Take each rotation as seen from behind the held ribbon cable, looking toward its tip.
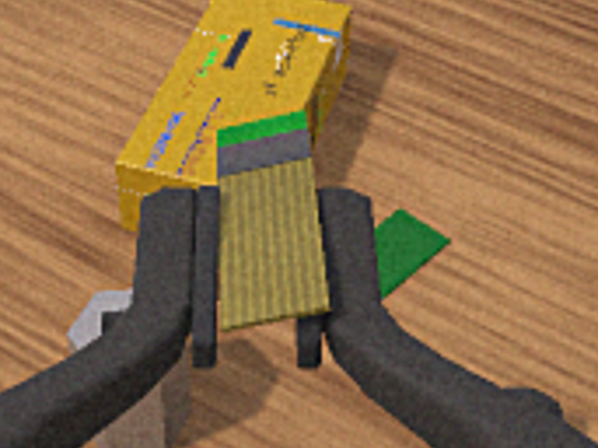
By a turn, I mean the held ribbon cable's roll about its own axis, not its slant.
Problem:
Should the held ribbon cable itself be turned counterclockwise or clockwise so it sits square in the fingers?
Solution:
clockwise
